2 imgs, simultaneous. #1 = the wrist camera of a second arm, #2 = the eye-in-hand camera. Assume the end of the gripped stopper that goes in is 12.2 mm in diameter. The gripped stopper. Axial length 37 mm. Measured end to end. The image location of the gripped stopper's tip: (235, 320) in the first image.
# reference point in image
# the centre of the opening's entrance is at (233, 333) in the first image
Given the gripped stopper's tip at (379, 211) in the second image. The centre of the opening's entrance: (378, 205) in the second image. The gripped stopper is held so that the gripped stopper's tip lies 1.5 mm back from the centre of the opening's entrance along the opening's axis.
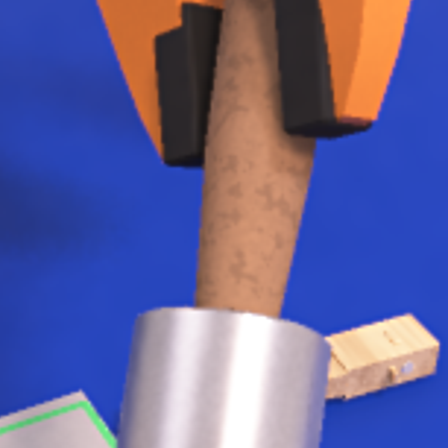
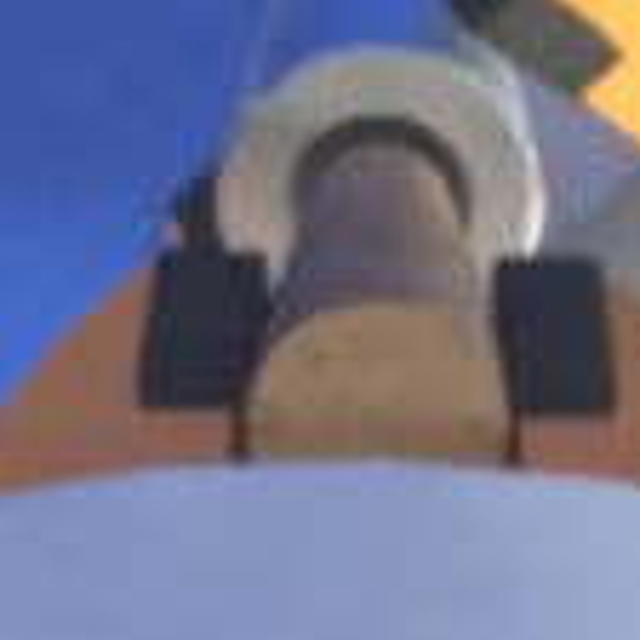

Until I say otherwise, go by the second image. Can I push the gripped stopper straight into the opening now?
Yes. It's lined up and straight, so guide it straight in.
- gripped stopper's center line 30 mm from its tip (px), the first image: (272, 64)
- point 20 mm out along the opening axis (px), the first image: (257, 160)
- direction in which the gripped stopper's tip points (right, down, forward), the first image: [-0.14, 0.98, -0.12]
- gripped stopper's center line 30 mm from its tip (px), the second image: (377, 373)
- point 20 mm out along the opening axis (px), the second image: (375, 303)
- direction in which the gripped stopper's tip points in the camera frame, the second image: [0.00, -0.30, 0.95]
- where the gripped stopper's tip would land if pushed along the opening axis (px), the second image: (379, 205)
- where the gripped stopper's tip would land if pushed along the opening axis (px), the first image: (233, 333)
